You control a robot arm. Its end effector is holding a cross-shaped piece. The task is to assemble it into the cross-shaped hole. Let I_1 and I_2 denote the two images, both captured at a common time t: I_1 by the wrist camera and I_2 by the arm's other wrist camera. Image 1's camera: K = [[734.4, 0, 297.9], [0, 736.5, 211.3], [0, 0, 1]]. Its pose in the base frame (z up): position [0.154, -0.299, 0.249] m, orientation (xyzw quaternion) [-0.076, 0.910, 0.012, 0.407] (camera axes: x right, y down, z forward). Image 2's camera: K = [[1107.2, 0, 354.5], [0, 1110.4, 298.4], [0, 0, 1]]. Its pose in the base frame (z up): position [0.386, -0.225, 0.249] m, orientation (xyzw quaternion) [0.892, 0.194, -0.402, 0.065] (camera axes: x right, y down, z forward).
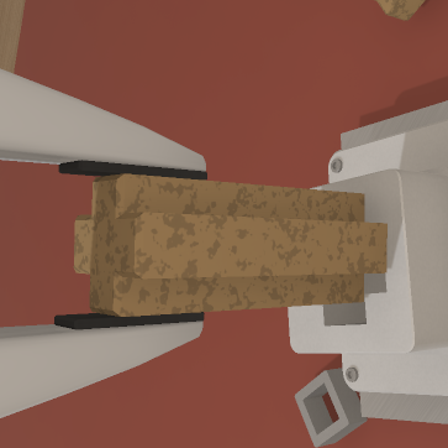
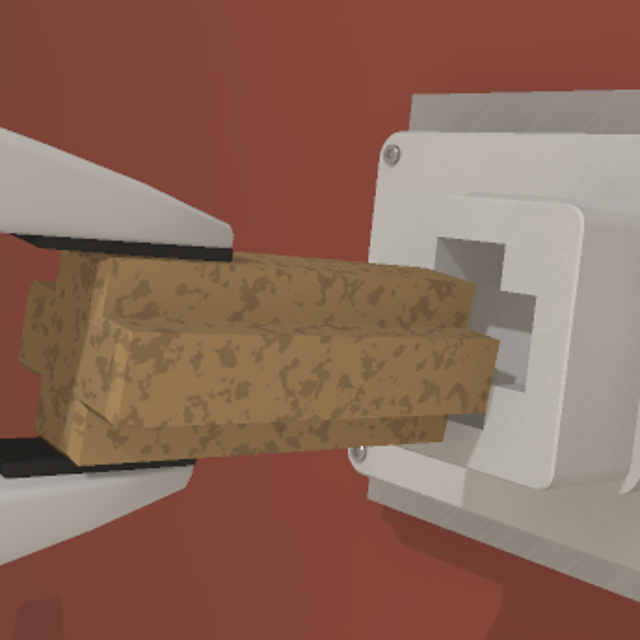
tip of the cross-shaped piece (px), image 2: (438, 353)
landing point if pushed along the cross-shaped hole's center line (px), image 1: (350, 247)
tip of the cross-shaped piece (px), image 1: (350, 247)
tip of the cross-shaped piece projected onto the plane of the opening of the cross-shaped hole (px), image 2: (439, 353)
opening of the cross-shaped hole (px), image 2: (460, 330)
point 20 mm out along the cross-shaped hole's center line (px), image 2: (366, 327)

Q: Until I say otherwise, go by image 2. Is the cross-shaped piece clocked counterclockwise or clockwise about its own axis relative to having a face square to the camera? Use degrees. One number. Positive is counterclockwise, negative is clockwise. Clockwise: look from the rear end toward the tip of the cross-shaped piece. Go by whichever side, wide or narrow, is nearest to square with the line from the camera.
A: -15.5
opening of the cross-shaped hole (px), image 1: (340, 266)

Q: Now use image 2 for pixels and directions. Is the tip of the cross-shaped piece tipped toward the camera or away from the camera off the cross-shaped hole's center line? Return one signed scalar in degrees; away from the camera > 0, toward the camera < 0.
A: 0.0

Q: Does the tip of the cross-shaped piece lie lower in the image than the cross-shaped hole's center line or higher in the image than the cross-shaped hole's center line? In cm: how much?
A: 0.4 cm lower

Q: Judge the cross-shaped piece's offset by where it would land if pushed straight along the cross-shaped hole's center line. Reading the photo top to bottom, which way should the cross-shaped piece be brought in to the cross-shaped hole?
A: Toward the top

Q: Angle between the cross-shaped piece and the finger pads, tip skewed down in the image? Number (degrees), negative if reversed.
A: 0.0
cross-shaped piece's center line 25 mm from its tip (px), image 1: (270, 246)
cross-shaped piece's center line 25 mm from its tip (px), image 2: (318, 352)

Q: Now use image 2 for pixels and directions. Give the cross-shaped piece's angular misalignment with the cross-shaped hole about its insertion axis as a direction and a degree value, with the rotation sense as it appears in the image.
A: clockwise 6.9 deg

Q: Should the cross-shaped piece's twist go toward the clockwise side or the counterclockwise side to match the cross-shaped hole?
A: counterclockwise
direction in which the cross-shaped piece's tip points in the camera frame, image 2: [0.74, 0.04, 0.67]

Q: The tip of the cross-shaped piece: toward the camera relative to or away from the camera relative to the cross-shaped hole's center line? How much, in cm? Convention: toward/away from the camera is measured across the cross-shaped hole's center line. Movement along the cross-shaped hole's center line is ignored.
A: 0.4 cm away

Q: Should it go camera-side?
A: Yes.

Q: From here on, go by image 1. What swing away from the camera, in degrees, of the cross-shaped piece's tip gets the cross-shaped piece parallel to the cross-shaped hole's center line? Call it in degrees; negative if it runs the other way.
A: 0.0
